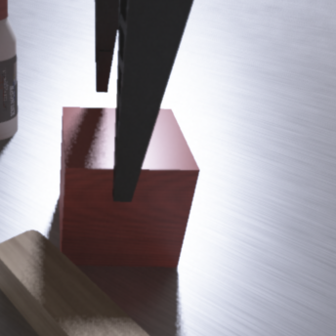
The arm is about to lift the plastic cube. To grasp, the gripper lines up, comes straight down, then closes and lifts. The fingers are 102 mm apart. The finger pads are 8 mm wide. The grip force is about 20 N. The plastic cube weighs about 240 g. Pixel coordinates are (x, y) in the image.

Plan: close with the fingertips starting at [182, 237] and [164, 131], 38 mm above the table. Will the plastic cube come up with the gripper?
Yes.
